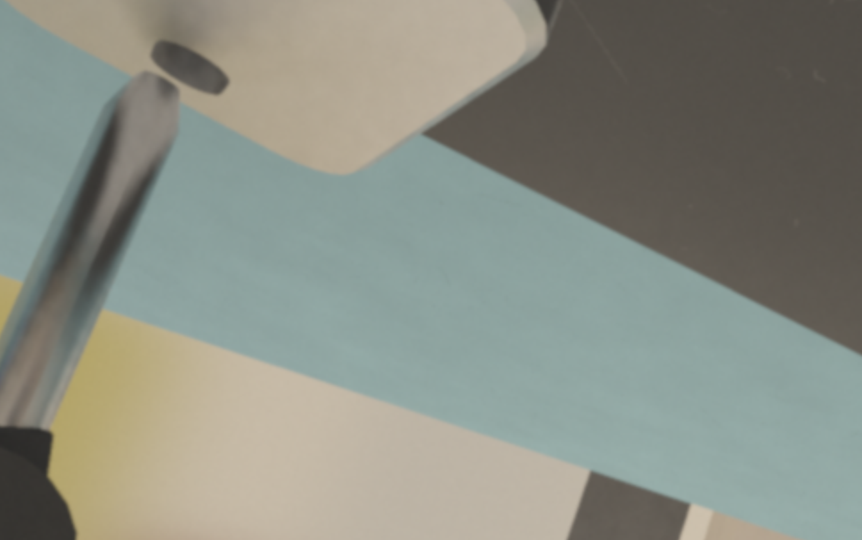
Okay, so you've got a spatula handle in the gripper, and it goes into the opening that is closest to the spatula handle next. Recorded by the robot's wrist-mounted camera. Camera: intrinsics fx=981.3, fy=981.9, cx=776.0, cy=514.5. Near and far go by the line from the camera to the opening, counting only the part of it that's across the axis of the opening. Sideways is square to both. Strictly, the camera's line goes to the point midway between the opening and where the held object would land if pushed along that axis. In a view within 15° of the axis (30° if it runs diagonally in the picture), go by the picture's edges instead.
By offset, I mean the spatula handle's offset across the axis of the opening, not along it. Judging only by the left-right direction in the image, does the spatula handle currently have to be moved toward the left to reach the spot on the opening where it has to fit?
No
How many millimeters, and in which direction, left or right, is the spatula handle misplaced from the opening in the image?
1.9 mm, left
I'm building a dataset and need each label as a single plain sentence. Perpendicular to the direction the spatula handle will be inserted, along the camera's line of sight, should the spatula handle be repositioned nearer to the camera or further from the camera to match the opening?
It should be repositioned nearer to the camera.
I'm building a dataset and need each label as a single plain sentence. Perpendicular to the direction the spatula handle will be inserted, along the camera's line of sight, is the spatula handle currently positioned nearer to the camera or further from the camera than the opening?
It is positioned further from the camera.
